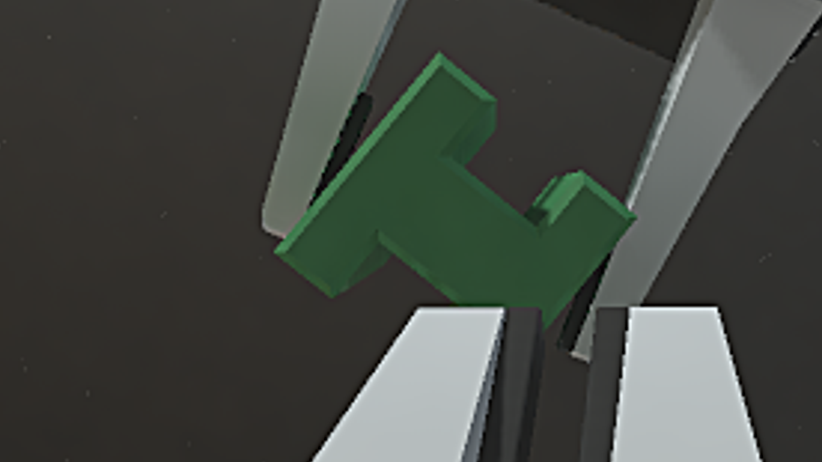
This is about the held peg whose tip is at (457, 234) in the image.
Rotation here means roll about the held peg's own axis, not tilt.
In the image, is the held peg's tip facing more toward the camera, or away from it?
Toward
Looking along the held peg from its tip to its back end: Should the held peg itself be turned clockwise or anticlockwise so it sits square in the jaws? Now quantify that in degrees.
17° anticlockwise
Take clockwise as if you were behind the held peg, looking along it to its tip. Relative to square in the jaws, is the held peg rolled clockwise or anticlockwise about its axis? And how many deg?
17° anticlockwise
